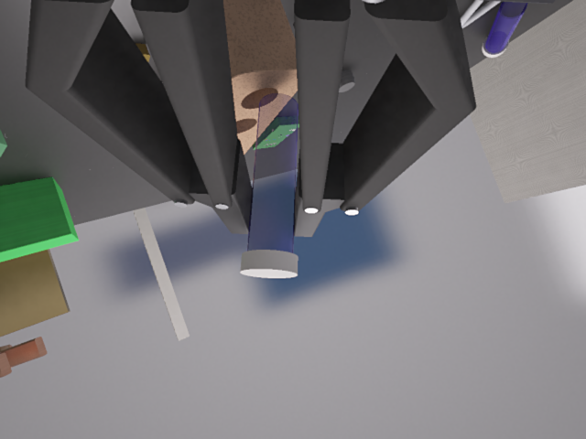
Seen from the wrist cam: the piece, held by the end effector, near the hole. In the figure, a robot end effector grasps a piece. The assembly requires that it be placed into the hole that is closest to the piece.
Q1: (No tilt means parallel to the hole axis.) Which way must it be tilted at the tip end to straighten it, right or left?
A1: left
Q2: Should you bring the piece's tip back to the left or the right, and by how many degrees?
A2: The left, 20°
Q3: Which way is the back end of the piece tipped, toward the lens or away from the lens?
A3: Toward the lens
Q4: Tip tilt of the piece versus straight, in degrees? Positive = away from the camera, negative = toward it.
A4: +19°
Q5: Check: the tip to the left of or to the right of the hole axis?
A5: Right
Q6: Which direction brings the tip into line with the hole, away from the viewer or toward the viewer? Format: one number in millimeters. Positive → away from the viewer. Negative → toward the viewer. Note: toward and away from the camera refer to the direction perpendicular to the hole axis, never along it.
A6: 4.3
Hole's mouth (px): (259, 98)
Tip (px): (278, 105)
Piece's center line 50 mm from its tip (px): (274, 183)
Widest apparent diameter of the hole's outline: 39 px
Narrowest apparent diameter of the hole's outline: 17 px
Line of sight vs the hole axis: 66 degrees
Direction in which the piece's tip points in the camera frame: [0.04, -0.95, 0.32]
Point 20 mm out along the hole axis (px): (271, 129)
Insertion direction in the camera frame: [-0.34, -0.94, 0.04]
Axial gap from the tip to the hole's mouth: 9.7 mm
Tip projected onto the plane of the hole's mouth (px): (273, 90)
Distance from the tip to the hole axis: 10.2 mm
